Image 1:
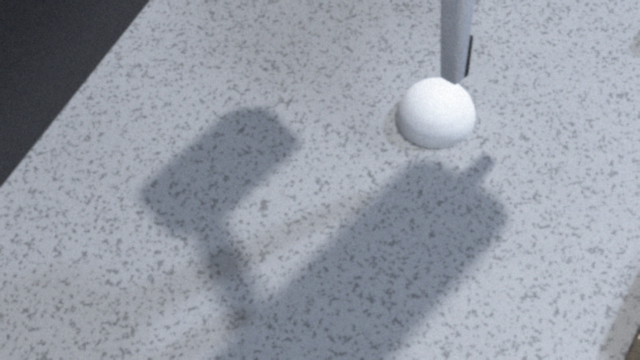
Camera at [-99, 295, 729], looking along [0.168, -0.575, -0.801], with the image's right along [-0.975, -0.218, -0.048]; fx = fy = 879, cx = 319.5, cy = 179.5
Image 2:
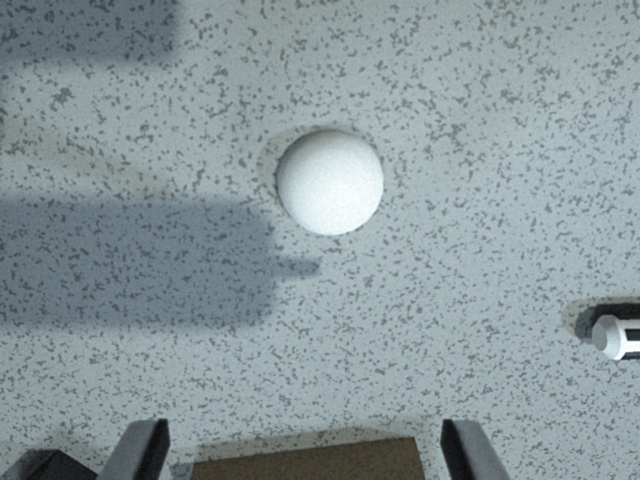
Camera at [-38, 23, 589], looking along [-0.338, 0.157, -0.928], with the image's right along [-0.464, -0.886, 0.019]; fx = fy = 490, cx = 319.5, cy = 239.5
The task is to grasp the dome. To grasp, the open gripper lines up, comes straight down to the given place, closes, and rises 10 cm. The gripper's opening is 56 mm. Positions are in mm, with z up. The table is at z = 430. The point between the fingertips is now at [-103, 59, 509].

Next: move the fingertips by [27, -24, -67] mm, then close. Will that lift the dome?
No
